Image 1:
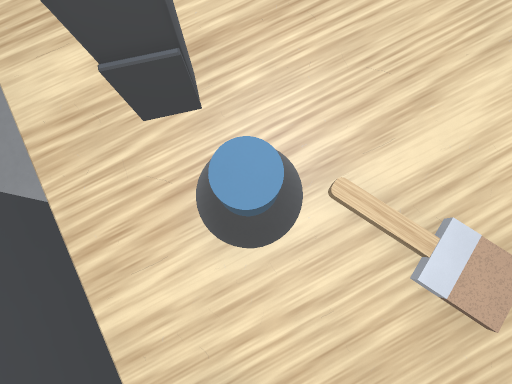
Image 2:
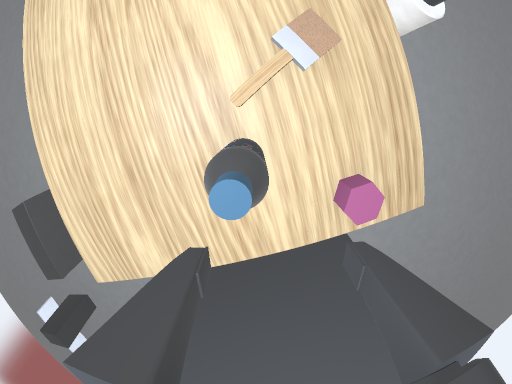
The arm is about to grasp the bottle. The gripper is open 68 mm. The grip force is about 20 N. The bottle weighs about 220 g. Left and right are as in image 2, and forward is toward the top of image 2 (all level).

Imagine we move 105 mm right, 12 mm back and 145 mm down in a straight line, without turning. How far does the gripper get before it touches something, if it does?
All the way
